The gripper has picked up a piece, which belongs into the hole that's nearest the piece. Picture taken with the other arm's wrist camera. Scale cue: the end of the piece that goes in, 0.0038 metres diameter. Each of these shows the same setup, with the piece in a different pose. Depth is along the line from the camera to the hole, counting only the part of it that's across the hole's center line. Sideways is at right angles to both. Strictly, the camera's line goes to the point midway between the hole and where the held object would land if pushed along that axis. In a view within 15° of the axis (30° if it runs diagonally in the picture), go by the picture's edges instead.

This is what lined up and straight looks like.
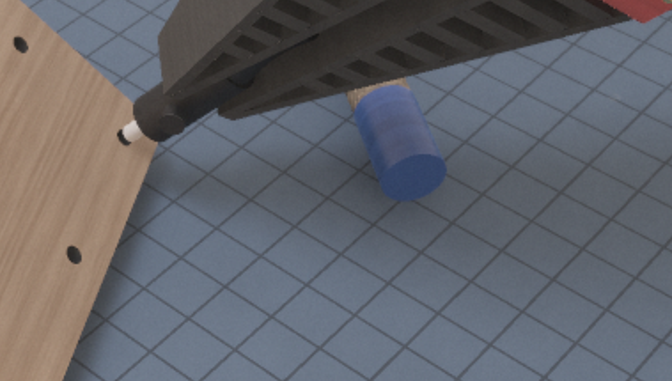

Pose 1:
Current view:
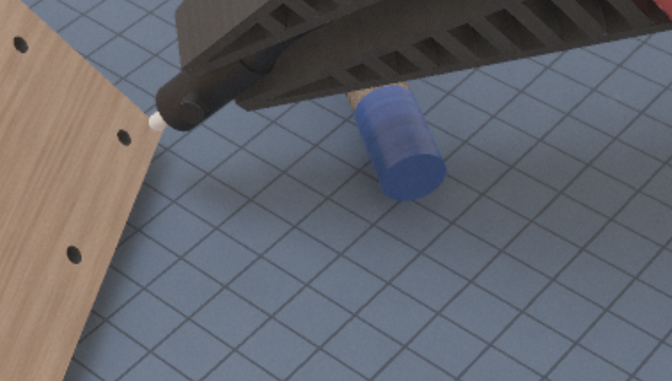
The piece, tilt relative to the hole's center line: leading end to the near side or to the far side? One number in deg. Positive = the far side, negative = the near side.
6
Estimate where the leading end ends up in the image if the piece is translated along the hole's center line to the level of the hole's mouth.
[127, 142]

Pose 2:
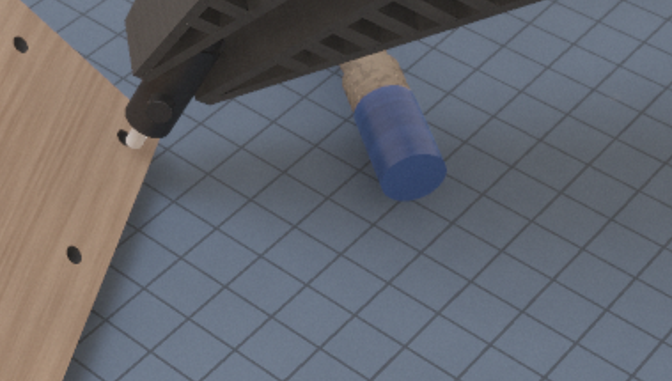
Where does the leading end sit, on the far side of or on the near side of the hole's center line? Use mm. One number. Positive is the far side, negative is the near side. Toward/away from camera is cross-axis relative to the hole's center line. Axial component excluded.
0
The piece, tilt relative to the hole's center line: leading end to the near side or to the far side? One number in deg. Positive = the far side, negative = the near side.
2
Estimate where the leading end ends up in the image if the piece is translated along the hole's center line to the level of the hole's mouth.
[129, 145]

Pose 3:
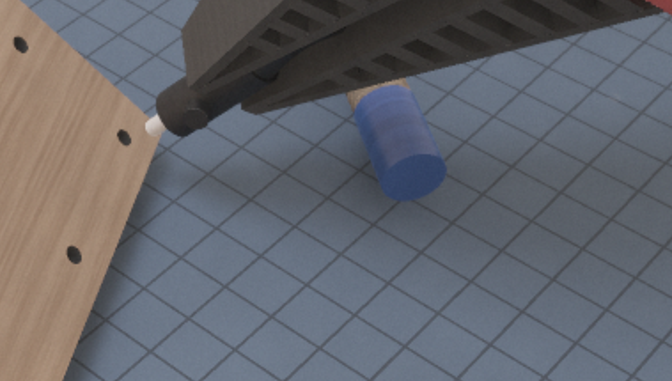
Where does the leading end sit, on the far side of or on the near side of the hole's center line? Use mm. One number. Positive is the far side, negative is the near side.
2
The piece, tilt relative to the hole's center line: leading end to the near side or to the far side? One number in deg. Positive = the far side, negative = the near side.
0
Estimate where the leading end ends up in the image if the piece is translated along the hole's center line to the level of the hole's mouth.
[133, 140]

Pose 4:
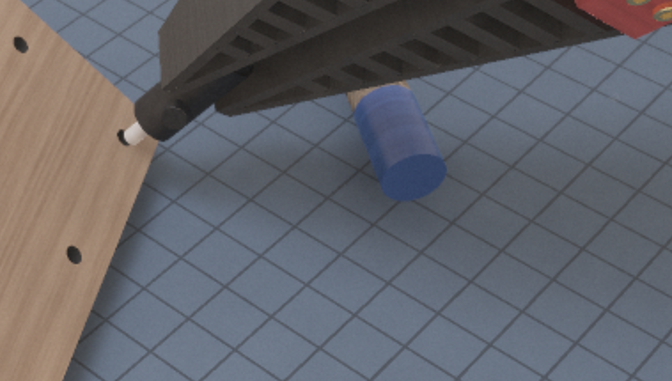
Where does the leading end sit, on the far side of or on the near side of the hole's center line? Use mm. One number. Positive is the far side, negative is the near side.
1
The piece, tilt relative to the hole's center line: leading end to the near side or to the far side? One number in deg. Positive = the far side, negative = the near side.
-5
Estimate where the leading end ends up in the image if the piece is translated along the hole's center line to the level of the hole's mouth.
[128, 139]

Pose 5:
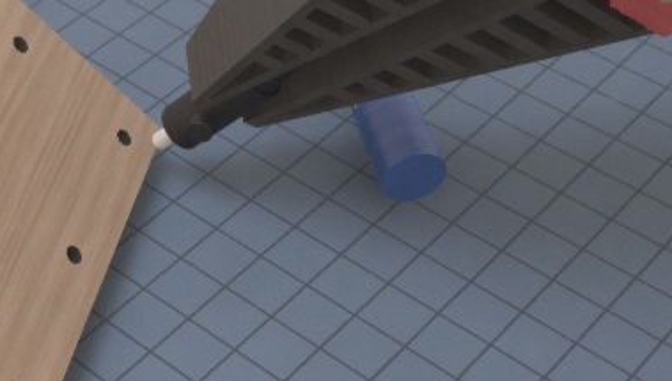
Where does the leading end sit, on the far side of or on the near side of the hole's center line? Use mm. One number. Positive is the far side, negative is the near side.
8
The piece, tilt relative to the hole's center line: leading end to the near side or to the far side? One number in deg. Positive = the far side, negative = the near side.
2
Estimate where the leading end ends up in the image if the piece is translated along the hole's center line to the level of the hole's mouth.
[156, 143]

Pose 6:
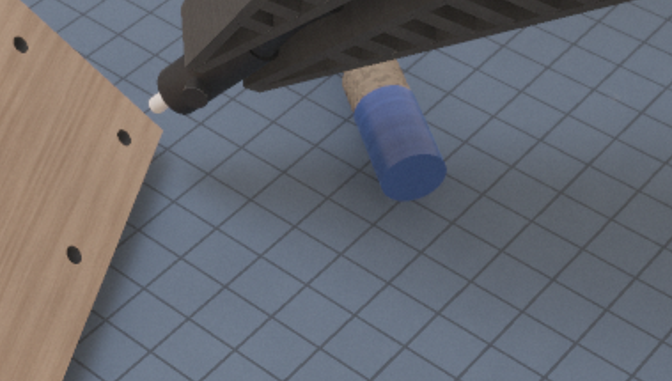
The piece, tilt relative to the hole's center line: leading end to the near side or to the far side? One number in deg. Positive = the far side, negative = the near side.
5
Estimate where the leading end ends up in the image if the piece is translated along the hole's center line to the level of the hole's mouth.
[121, 128]

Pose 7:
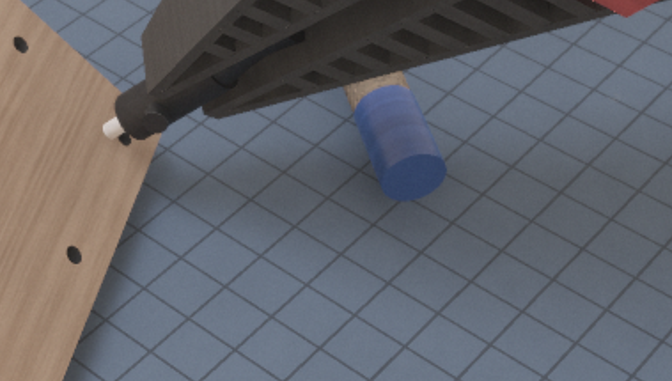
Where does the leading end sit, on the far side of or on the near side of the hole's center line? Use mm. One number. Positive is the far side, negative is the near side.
-4
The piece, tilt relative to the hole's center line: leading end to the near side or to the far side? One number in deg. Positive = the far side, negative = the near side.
-2
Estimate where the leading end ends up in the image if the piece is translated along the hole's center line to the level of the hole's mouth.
[107, 132]
